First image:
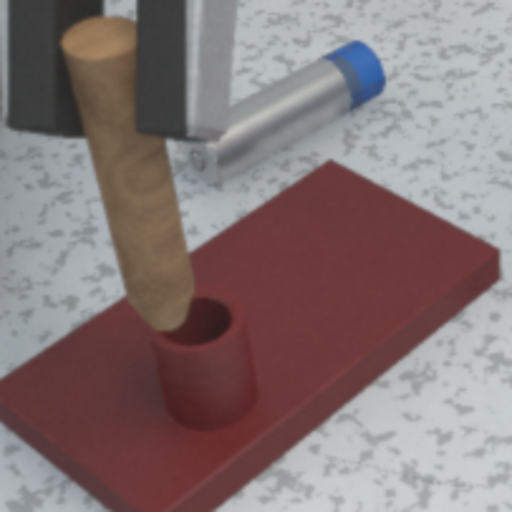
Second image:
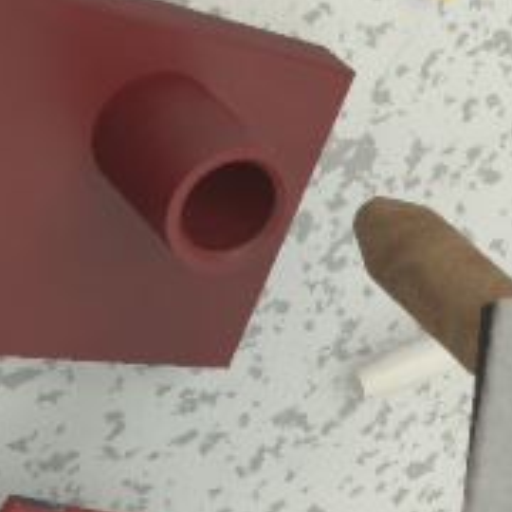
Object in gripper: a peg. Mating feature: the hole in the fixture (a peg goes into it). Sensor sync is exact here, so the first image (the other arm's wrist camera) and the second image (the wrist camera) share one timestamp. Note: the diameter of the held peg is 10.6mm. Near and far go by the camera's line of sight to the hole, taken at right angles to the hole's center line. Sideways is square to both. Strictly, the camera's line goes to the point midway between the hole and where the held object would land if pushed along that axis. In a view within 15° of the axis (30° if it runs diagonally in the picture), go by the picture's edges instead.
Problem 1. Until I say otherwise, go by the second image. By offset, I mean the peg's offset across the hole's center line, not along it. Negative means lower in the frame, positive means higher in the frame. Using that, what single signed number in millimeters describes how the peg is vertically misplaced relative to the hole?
+10.8 mm

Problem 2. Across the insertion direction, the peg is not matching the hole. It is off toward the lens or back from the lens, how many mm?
Back from the lens, 5.4 mm.

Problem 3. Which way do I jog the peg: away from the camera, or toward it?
toward
